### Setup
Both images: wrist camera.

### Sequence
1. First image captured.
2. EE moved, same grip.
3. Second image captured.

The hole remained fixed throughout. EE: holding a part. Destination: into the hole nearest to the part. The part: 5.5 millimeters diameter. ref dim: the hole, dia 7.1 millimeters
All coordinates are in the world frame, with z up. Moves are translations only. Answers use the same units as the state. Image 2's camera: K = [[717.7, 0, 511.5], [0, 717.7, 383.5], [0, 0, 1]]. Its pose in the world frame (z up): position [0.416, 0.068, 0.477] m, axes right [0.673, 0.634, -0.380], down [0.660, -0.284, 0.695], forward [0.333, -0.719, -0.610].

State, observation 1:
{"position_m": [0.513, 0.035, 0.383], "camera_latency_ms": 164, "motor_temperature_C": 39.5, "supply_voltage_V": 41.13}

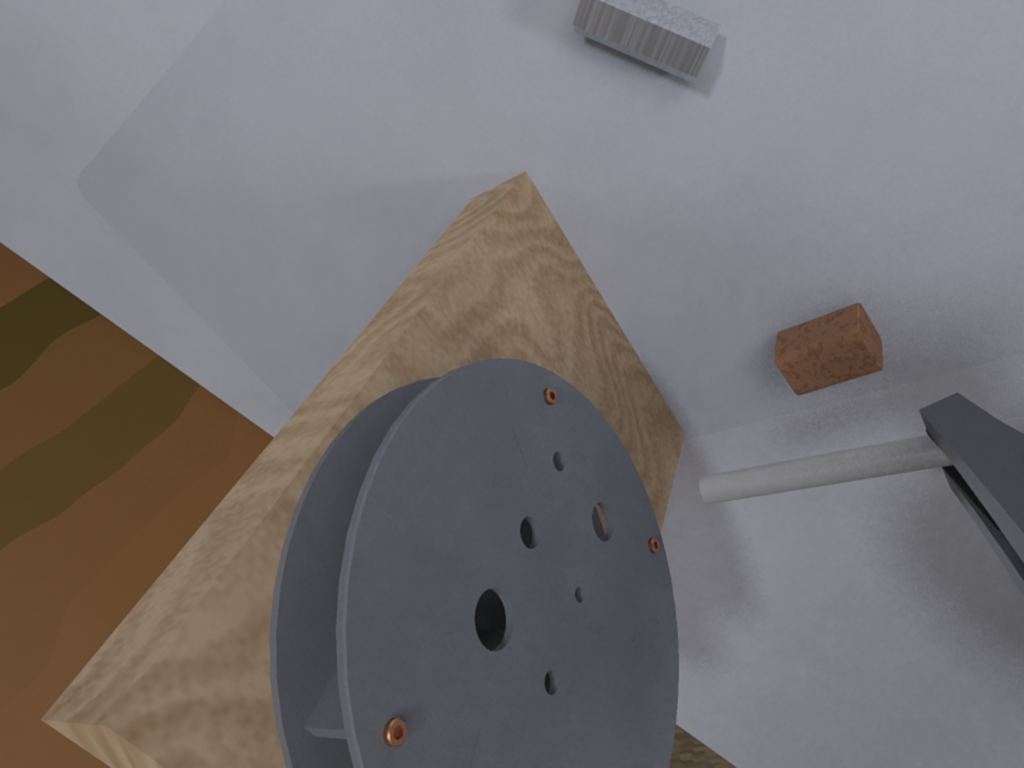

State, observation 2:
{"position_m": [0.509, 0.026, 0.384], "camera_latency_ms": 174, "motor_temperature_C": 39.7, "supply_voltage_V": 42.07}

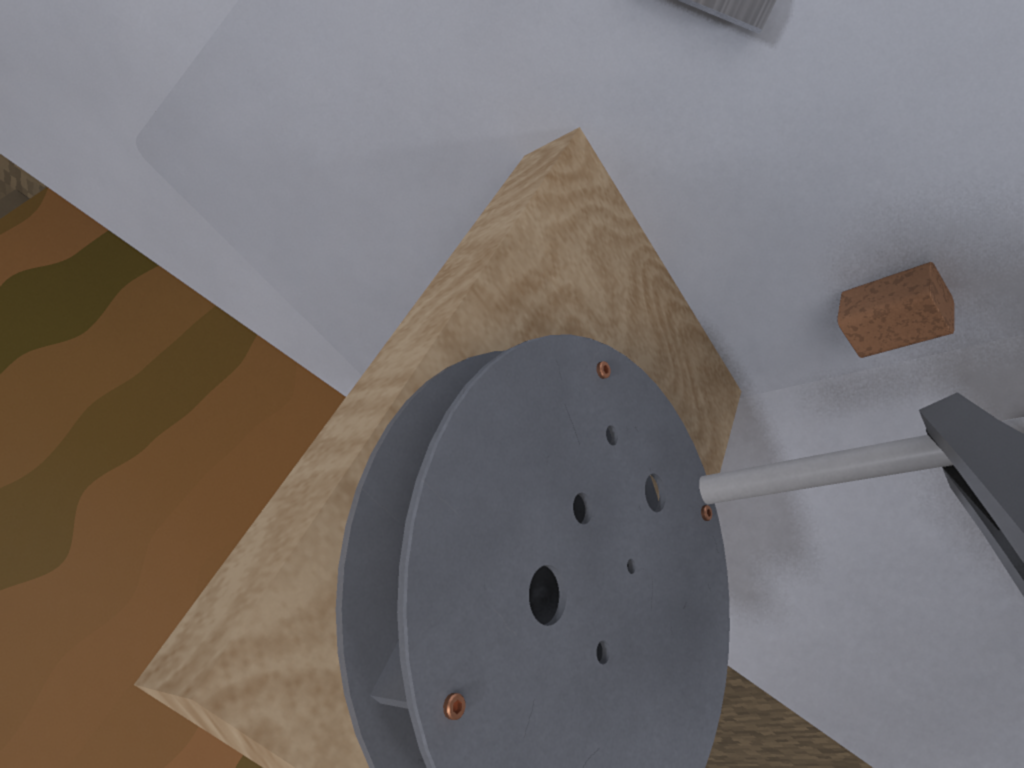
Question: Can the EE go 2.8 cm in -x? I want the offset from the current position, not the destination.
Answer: [-0.028, 0.000, 0.000]
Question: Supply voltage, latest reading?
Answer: 42.07 V
